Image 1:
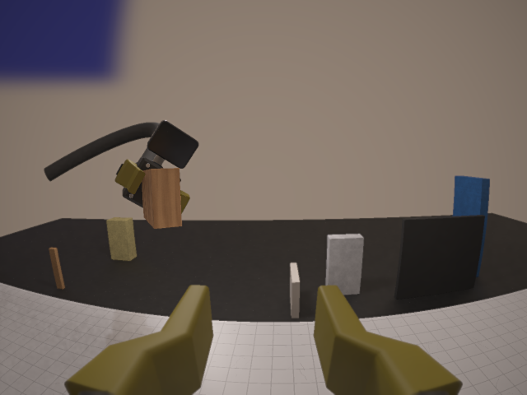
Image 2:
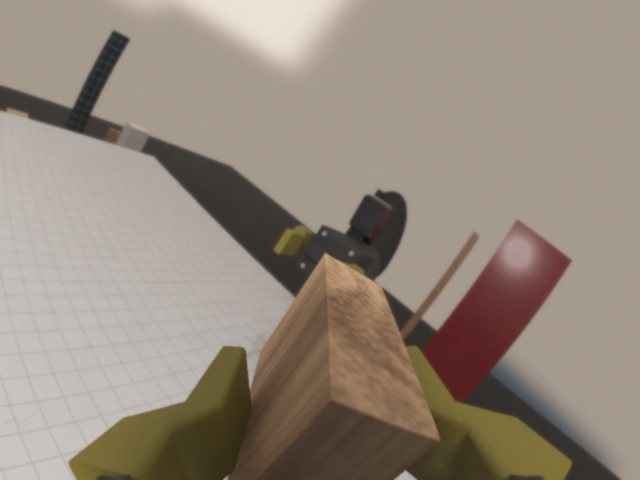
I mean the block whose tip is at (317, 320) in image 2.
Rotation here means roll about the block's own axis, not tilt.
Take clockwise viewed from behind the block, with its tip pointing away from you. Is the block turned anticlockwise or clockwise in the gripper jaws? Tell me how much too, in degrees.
Clockwise, 32°
